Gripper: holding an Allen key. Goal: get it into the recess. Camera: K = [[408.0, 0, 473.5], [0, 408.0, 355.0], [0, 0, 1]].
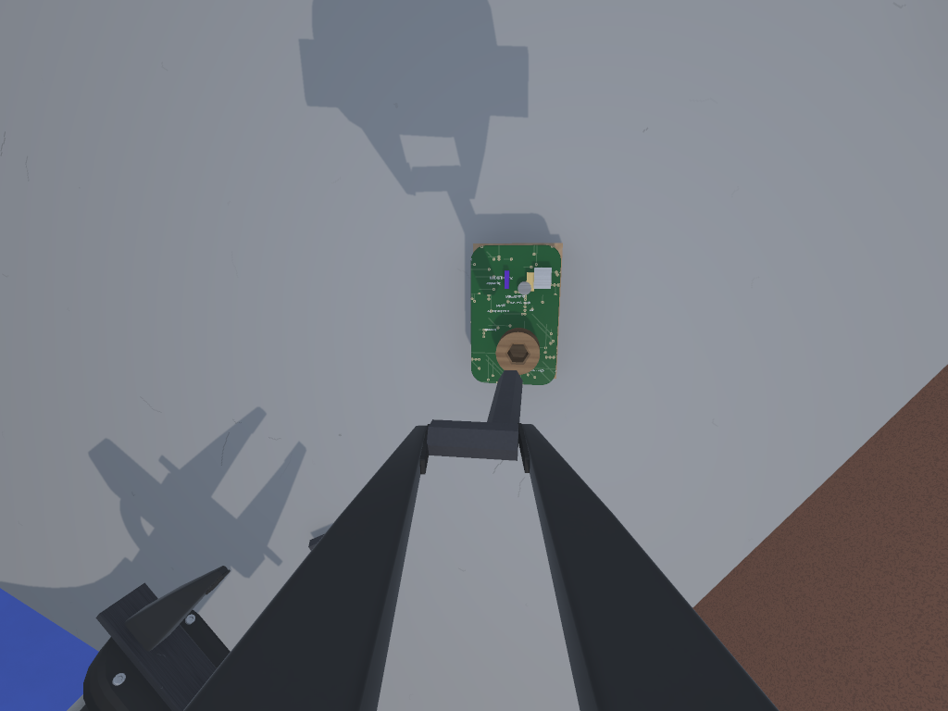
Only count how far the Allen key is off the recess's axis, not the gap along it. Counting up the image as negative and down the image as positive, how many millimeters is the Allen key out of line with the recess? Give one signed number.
+2.2 mm
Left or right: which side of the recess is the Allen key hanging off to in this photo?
left
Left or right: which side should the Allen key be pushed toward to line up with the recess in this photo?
right
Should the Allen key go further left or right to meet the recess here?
right
